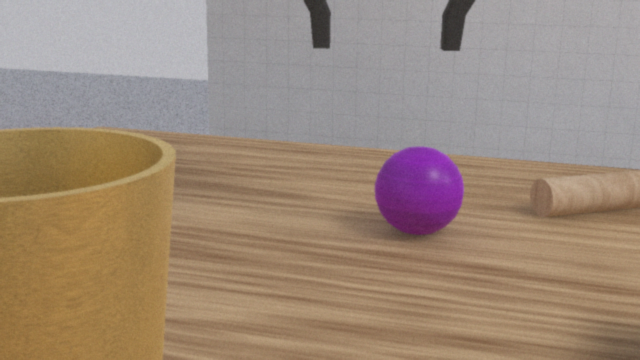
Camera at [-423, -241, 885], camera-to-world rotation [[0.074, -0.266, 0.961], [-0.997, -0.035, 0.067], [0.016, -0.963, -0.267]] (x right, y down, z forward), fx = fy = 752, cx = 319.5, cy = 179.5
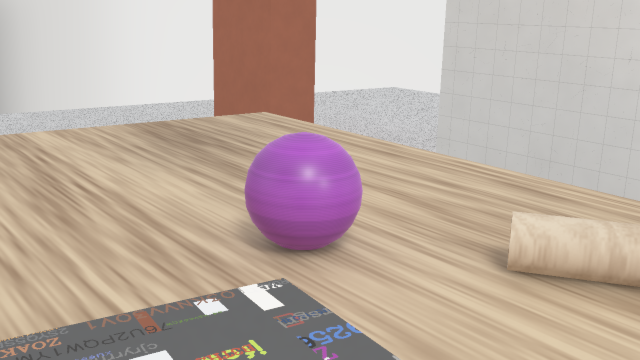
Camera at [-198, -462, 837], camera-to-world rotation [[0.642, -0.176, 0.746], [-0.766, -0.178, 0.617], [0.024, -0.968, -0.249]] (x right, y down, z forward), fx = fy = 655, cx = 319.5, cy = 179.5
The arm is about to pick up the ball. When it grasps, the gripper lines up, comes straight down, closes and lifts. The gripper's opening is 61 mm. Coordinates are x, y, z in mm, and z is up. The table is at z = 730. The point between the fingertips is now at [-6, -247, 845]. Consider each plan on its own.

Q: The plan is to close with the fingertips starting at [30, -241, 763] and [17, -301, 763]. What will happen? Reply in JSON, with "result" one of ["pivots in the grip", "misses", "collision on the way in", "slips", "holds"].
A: {"result": "holds"}

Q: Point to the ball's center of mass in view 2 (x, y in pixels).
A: [303, 191]

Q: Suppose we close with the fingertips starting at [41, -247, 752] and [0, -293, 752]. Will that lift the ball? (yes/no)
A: yes

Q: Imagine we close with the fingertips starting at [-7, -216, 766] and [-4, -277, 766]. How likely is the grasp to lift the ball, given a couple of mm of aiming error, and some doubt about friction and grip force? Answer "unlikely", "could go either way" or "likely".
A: unlikely

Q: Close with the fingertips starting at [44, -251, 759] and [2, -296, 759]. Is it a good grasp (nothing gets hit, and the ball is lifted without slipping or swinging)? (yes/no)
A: yes

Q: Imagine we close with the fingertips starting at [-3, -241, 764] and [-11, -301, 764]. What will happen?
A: A finger catches its edge, and pushes it aside.

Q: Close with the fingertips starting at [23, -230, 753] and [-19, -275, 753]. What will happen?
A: It slips out as the fingers close.

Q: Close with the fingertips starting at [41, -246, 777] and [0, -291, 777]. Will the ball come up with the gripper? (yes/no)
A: no

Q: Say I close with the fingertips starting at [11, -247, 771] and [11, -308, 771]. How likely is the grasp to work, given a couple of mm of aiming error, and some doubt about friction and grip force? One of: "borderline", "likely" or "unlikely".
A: borderline

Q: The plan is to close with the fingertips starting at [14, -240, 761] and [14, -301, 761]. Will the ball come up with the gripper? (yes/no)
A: yes
